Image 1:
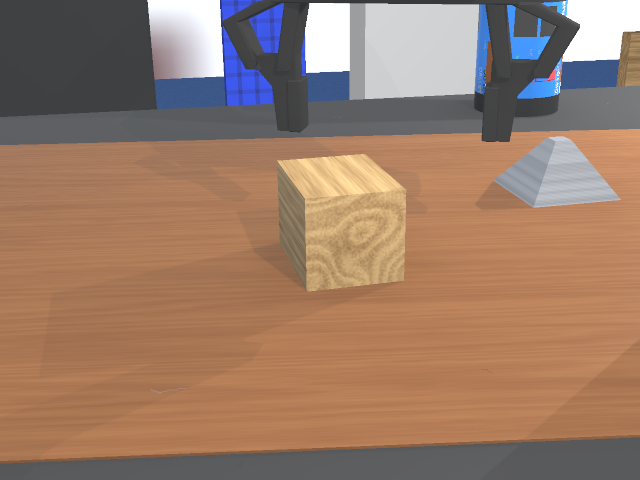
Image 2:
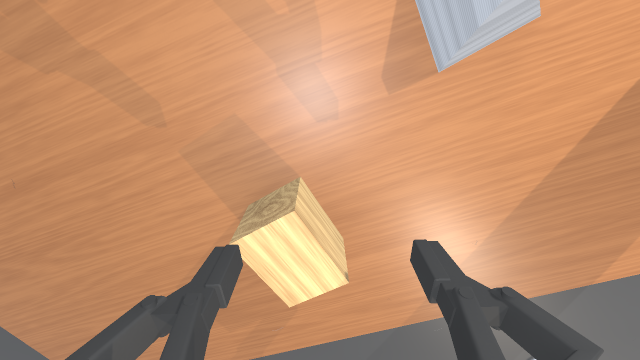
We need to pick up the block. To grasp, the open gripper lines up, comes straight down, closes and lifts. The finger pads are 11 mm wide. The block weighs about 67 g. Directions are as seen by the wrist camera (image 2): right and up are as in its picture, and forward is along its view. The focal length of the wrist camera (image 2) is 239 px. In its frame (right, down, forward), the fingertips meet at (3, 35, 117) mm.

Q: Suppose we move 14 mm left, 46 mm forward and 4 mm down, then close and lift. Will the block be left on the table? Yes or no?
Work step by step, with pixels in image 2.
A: Open fingertips: (243, 239) and (364, 235)
Their height above the table: 17 mm
Way in: clear.
The fingers overlap it by 25 mm from their tips.
Width at the pads: 55 mm
Once gripped, the pads press on it about 20° from head-on.
Weight: about 67 g
Center of mass: (295, 240), 1 mm horizontally from the middle of where it's gripped
The pads can hold that.
Answer: No
